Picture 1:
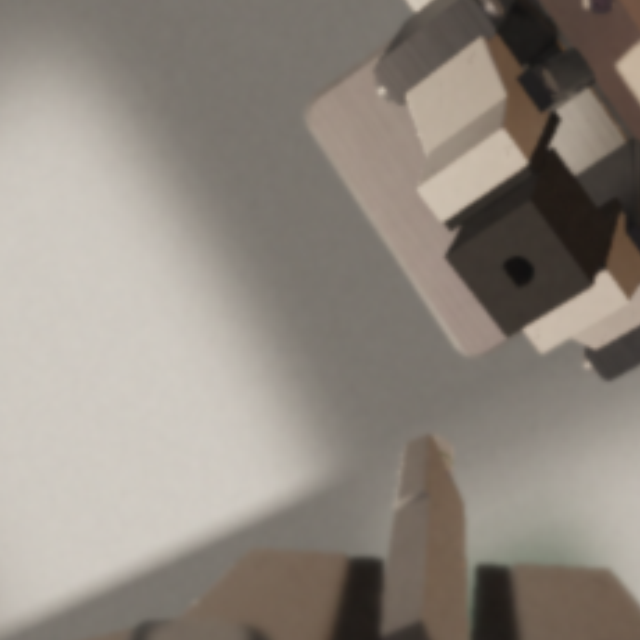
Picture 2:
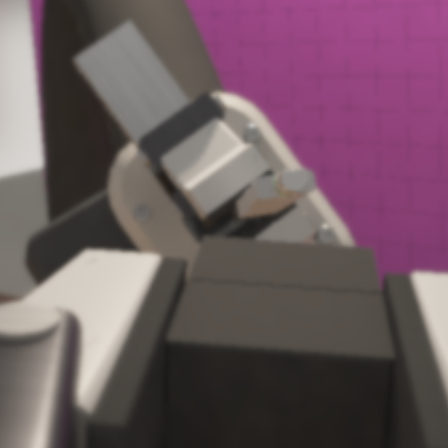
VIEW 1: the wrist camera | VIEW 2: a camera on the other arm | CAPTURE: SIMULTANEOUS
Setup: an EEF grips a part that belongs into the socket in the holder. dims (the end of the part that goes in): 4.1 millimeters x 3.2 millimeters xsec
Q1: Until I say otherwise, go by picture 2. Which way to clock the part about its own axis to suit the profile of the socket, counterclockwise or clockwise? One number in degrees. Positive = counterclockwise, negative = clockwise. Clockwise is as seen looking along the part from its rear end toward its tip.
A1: 11.6
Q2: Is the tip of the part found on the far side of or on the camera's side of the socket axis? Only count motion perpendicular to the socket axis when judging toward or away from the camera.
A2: Camera's side
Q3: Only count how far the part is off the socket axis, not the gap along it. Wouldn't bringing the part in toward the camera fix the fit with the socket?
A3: No
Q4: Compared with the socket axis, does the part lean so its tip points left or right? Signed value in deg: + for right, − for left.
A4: 7.0
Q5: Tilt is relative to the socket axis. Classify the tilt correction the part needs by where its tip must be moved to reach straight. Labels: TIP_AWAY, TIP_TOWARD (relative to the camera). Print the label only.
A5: TIP_AWAY
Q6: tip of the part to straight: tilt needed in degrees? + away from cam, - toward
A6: +20.5°
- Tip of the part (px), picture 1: (435, 452)
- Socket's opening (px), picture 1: (518, 271)
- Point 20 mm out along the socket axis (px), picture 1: (493, 333)
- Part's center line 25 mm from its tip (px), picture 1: (432, 518)
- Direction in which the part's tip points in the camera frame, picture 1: [0.05, -0.24, 0.97]
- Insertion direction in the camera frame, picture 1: [0.24, -0.52, 0.82]
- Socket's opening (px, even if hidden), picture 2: (283, 320)
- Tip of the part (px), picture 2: (294, 177)
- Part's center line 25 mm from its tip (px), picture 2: (275, 192)
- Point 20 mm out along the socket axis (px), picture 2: (288, 253)
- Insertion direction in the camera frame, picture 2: [-0.08, 0.23, -0.97]
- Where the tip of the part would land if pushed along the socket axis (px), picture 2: (284, 301)
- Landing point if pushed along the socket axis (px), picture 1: (507, 278)
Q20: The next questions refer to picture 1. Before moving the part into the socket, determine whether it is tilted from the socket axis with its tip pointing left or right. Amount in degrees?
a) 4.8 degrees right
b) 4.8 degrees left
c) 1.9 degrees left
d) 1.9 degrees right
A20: b
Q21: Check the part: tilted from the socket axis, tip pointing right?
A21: No
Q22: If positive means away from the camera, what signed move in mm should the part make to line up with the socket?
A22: -2 mm
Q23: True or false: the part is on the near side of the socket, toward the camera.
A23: False
